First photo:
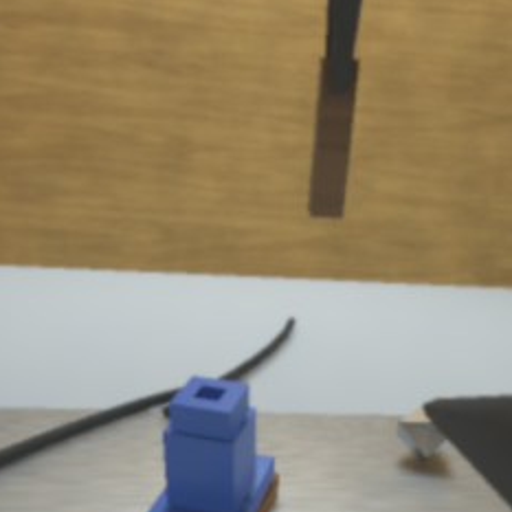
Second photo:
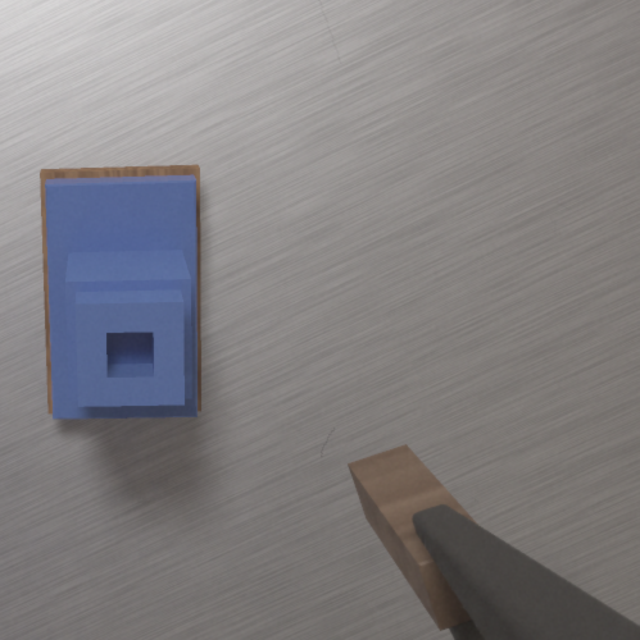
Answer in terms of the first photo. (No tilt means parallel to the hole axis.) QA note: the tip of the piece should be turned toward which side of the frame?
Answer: Right
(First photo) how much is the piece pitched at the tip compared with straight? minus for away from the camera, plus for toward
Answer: +3°
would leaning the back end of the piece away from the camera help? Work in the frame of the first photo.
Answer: no
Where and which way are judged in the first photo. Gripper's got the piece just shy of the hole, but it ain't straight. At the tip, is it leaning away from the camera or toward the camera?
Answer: Toward
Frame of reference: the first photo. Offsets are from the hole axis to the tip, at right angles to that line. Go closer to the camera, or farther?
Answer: Farther.
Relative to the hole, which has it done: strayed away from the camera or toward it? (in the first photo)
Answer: toward
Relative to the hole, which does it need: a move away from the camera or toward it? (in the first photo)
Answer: away
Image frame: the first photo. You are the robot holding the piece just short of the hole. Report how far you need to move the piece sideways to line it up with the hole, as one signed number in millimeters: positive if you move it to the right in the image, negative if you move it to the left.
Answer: -31.8 mm
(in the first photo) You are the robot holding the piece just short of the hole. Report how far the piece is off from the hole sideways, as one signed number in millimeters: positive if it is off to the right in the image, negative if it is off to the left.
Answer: +31.8 mm
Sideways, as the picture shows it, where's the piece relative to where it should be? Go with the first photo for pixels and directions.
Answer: Too far right
